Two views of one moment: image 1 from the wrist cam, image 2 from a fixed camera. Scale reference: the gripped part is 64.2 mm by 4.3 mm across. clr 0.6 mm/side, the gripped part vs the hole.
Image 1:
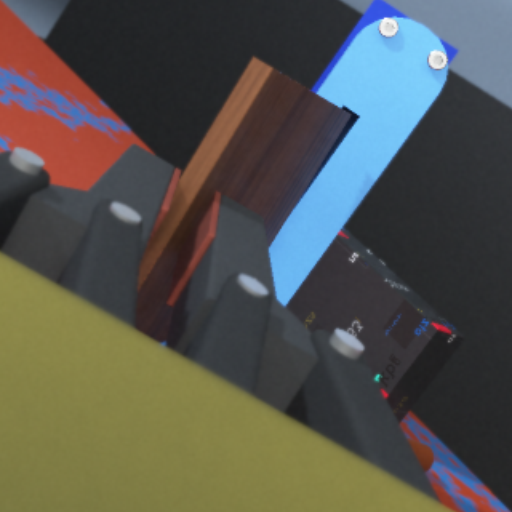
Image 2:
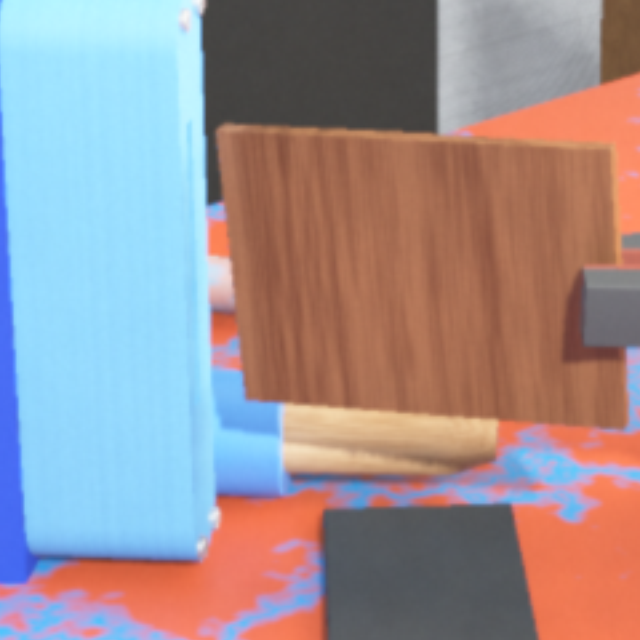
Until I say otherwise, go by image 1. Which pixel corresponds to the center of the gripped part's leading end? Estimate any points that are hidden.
(281, 213)
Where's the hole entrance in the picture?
(283, 207)
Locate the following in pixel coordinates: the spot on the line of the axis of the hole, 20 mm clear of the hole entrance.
(278, 221)
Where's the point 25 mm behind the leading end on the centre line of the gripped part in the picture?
(258, 213)
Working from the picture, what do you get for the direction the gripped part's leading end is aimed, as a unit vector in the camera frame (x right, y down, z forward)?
[0.33, 0.09, 0.94]
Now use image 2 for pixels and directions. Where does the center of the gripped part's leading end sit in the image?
(234, 264)
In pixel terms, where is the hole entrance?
(193, 264)
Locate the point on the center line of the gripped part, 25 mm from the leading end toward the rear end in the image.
(340, 271)
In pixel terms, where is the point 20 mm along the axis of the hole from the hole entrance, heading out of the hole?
(283, 266)
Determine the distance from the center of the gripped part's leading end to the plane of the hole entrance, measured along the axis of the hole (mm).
8.9
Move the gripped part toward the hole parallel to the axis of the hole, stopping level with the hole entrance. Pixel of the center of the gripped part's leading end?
(193, 263)
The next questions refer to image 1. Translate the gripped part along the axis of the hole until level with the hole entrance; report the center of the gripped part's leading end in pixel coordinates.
(283, 207)
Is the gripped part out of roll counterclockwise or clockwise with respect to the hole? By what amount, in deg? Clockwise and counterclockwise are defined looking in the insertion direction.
4° counterclockwise
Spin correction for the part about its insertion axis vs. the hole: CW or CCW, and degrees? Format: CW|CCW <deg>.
CW 4
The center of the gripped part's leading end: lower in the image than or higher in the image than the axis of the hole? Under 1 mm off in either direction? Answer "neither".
neither
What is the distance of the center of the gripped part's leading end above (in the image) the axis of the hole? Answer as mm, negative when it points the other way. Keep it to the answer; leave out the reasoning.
0.1
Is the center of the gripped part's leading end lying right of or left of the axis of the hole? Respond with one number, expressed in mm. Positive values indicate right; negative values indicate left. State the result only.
0.1
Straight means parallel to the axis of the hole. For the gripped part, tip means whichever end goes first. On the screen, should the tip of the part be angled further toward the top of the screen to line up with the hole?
Yes
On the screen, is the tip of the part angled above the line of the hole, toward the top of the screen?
No
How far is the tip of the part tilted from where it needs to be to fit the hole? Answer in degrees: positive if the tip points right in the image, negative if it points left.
+10°
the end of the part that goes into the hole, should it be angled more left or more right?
left
